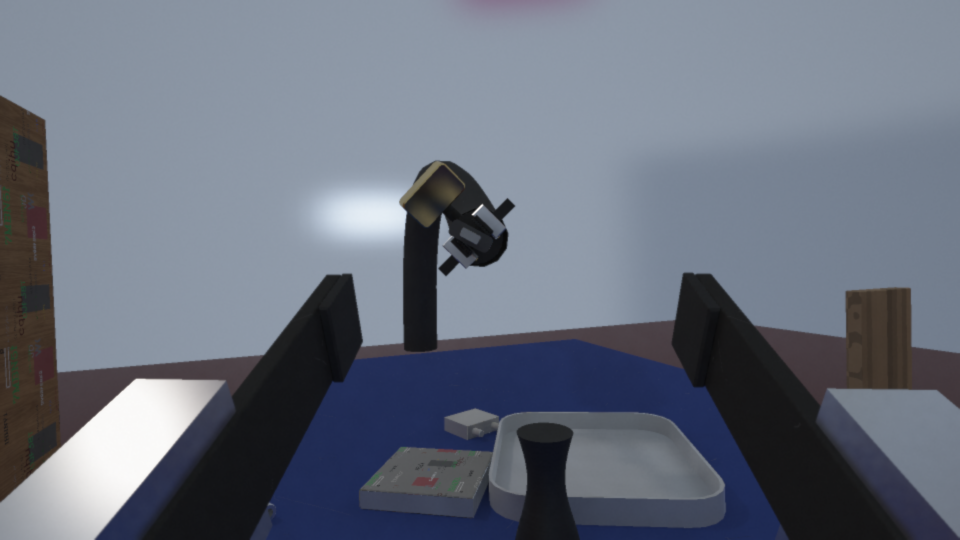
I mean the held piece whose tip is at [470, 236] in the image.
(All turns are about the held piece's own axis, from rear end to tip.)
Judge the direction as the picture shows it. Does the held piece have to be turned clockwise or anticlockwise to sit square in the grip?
Clockwise

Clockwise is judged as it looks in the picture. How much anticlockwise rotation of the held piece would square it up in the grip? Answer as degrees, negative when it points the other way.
-17
